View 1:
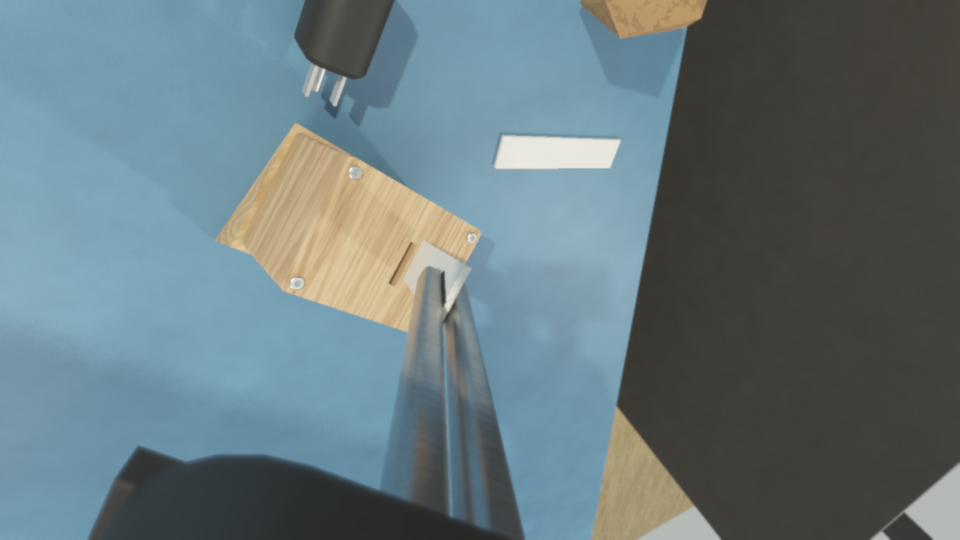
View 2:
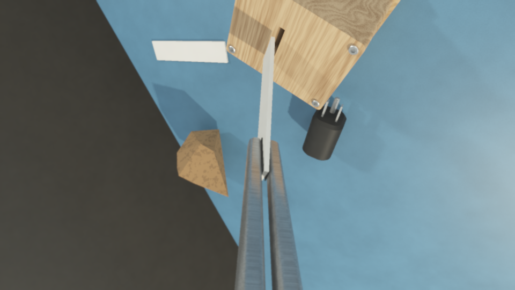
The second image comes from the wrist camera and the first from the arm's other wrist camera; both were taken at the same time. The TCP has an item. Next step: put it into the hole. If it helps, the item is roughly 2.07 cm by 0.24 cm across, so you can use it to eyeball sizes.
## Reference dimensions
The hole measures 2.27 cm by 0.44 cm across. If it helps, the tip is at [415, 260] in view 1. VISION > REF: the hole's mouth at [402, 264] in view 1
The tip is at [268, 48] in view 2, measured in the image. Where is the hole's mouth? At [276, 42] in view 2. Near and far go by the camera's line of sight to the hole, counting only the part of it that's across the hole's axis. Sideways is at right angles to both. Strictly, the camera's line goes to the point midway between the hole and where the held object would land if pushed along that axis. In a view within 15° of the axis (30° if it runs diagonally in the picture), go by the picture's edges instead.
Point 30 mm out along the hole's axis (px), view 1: [436, 287]
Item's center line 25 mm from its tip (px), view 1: [422, 267]
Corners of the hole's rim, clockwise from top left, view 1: [410, 241], [417, 244], [395, 286], [388, 283]
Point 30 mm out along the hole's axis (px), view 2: [253, 67]
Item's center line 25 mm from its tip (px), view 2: [267, 77]
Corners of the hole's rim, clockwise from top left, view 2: [279, 26], [285, 30], [274, 56], [269, 53]
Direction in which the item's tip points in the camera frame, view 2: [0.06, -0.88, 0.47]
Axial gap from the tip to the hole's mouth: 4.0 mm
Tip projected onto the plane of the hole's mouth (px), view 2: [271, 45]
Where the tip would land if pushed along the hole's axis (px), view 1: [411, 257]
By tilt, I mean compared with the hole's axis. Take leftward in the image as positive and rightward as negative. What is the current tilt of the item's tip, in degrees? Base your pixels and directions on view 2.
26.9°
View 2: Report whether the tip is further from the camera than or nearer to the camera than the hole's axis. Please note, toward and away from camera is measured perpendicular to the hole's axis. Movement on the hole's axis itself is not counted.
Further
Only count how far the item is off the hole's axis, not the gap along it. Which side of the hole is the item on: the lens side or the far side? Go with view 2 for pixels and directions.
the far side
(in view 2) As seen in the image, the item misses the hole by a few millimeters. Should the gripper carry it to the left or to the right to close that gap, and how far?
To the right, 1.0 mm
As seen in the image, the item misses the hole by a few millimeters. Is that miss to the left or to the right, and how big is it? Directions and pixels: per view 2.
To the left, 1.0 mm
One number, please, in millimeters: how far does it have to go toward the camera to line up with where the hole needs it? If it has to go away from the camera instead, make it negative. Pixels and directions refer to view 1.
+1.8 mm
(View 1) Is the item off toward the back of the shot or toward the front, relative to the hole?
Toward the back
